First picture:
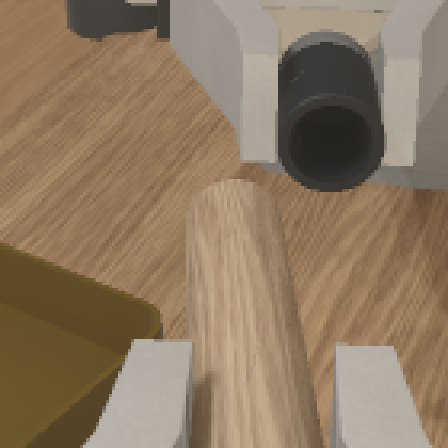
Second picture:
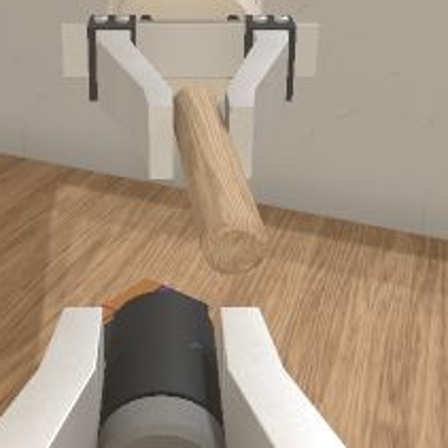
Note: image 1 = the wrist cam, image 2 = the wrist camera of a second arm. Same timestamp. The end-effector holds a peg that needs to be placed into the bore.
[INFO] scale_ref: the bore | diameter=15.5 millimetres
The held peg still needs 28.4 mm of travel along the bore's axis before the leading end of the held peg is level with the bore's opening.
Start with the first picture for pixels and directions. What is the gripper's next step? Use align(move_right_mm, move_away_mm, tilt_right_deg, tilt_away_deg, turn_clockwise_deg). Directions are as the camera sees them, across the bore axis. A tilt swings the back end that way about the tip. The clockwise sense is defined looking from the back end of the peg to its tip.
align(16.5, 1.0, -5, 3, 0)
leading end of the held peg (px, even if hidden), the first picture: (232,218)
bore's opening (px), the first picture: (331,144)
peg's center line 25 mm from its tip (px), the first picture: (240,299)
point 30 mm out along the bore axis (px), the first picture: (338,228)
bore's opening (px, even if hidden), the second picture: (161,335)
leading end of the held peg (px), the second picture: (236,251)
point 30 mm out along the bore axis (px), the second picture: (161,249)
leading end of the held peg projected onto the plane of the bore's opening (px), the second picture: (250,332)
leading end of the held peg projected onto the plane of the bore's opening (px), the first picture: (239,139)
